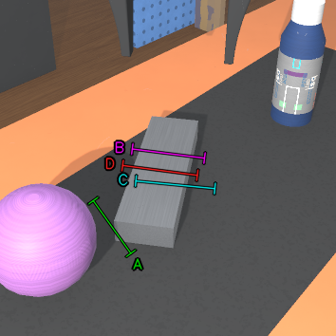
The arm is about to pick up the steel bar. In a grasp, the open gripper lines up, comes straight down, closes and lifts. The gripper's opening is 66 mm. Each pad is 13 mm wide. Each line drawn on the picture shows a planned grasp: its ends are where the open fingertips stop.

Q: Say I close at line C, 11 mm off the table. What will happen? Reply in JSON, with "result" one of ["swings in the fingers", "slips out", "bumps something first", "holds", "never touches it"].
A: {"result": "bumps something first"}
